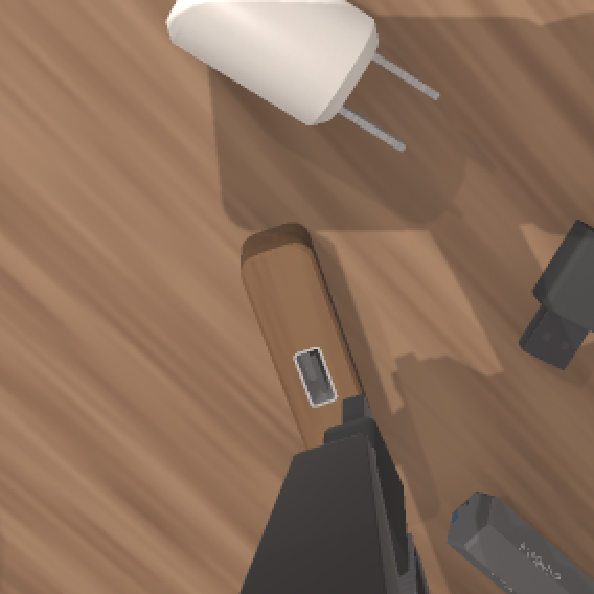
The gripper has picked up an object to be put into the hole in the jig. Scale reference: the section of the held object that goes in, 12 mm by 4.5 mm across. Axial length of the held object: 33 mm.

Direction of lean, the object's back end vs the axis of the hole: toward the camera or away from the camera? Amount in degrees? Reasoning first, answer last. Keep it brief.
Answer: Tip at (363, 420)
10 mm back along its center line: (363, 452)
If it were straight, that would be at (369, 446)
The difference has a component of 5.3 px away from the camera
At about 4.78 px/mm, that's 5.3 / 4.78 = 1.1 mm
Its back end leans asin(1.1 / 10) = 6° that way, so its tip points toward the camera
Final answer: Away, 6°
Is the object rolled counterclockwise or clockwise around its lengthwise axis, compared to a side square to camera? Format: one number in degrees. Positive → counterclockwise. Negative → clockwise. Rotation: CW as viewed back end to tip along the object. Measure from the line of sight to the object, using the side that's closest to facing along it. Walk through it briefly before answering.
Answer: Across its tip, its midline runs from (352, 423) to (374, 416)
Square to the camera, that would run from (351, 420) to (374, 419)
So it's rolled about 19° counterclockwise
Final answer: 19
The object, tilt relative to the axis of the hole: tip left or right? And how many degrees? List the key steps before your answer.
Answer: Tip at (363, 420)
10 mm back along its center line: (363, 452)
If it were straight, that would be at (369, 446)
The difference has a component of 6.7 px left
At about 5.38 px/mm, that's 6.7 / 5.38 = 1.2 mm
Its back end leans asin(1.2 / 10) = 7° that way, so its tip points right
Final answer: Right, 7°
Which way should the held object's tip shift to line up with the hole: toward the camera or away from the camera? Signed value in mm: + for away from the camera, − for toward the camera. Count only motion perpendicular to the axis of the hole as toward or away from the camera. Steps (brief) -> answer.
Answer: Tip at (363, 420), hole at (315, 377)
Gap along the axis ≈ 23.7 mm
Pushed straight in, it lands at (350, 367)
Its miss has a component of 2.6 px toward the camera
Scale that way ≈ 4.14 px/mm
Offset = 2.6 / 4.14 = 0.6 mm
Final answer: 0.6
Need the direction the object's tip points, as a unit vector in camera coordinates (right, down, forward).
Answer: [0.02, -0.39, 0.92]
